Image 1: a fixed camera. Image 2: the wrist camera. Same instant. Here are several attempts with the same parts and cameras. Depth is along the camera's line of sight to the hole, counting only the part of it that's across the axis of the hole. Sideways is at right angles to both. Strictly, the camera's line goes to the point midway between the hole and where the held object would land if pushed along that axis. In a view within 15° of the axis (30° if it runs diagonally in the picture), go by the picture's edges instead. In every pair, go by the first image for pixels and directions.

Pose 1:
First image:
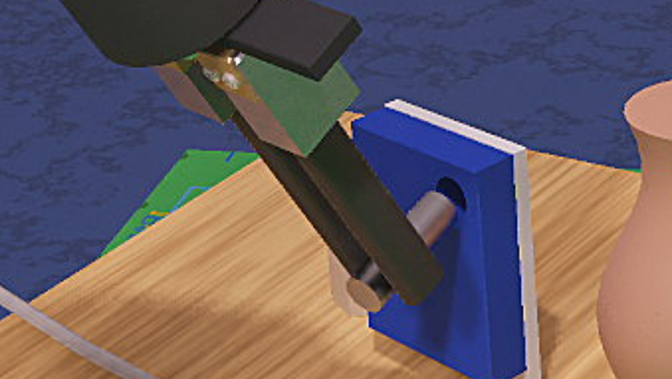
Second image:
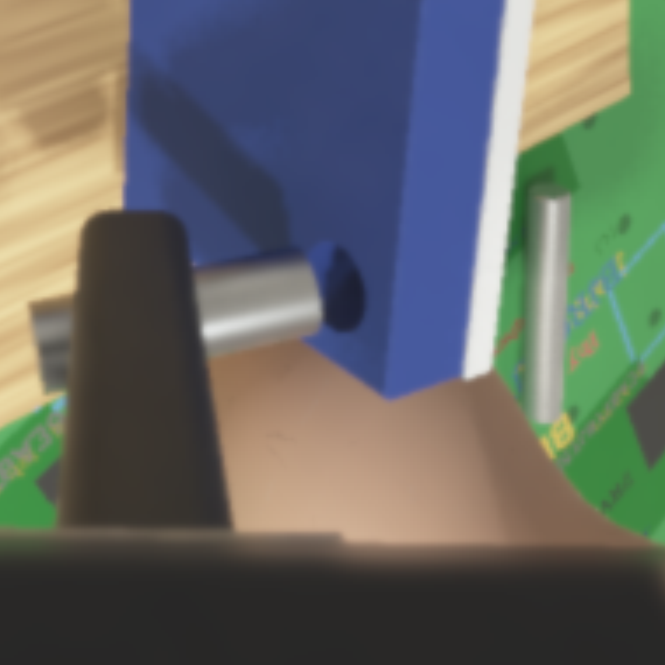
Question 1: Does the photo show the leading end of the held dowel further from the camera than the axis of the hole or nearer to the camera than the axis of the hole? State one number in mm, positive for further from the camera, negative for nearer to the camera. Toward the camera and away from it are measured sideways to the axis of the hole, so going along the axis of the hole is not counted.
0.7
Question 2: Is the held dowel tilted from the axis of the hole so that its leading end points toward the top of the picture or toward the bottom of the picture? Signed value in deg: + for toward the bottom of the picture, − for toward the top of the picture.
-19
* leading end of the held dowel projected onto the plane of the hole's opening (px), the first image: [451, 202]
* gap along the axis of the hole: 4.5 mm

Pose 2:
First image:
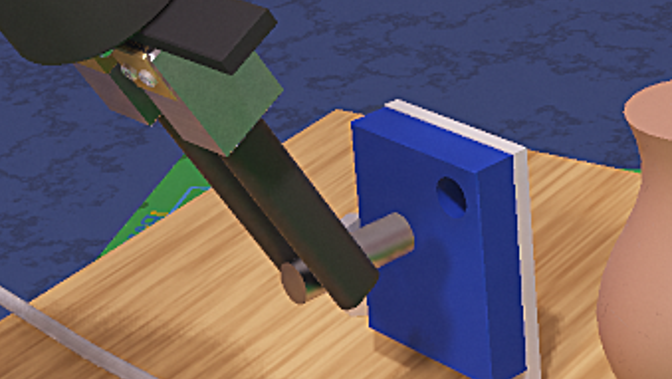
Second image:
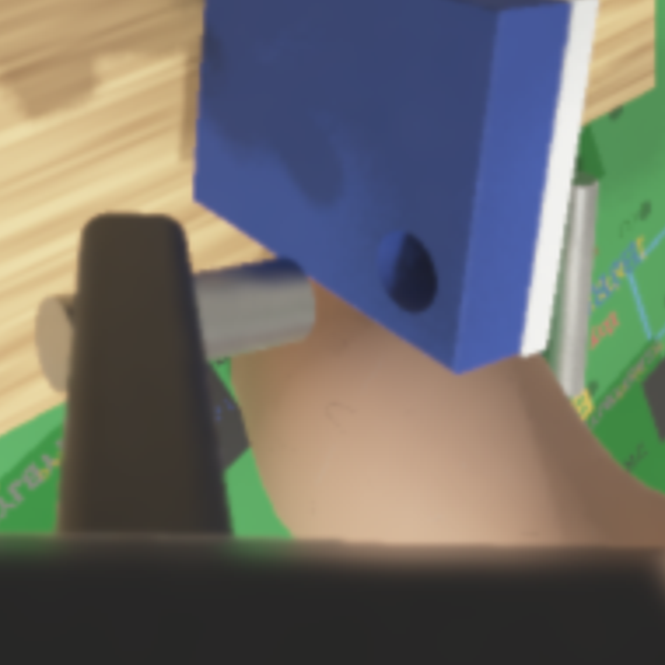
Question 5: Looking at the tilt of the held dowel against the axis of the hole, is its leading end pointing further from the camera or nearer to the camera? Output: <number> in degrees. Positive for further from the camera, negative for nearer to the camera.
-3
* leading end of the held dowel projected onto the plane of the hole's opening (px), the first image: [454, 207]
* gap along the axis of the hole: 21.7 mm

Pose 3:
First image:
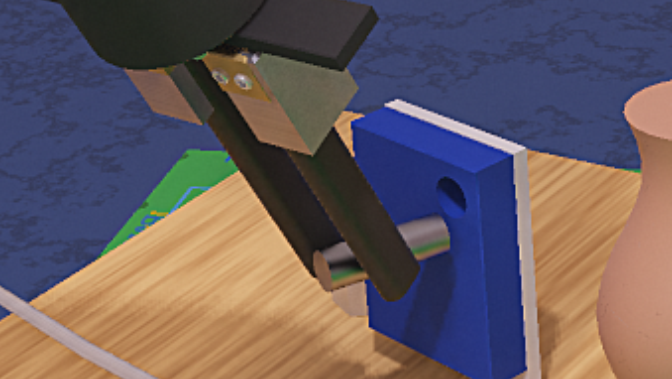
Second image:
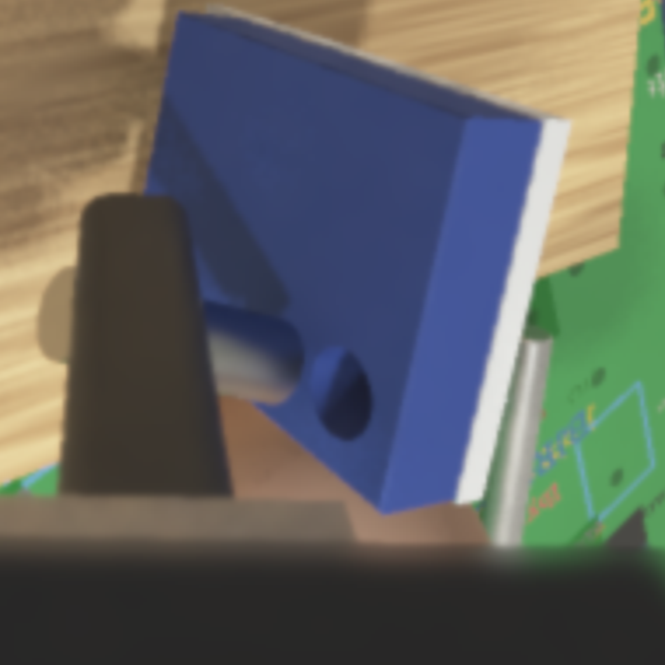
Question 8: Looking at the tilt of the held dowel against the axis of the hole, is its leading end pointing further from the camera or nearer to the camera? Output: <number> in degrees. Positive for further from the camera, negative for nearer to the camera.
-13
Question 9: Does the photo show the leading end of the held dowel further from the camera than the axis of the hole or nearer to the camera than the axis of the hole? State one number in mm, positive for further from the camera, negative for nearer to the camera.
6.0
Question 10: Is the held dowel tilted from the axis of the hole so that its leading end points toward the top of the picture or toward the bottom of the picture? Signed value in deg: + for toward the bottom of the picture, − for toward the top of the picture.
7
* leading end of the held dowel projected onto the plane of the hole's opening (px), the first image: [452, 226]
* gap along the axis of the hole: 5.0 mm
